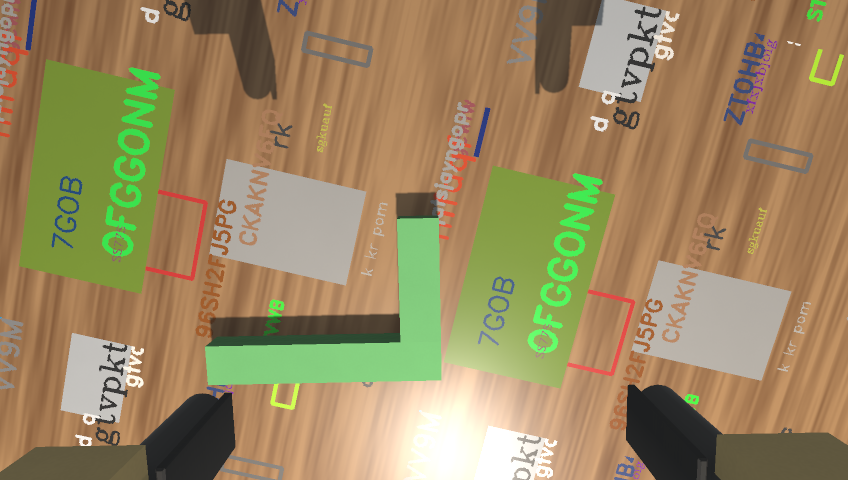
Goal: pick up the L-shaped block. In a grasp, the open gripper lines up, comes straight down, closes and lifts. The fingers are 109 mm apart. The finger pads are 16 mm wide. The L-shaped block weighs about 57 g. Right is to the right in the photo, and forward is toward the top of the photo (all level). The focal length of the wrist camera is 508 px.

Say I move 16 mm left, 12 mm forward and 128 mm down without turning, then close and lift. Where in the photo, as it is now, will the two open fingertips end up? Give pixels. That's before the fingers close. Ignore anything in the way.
(294, 280) and (501, 276)

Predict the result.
It's held firmly, and lifts cleanly.
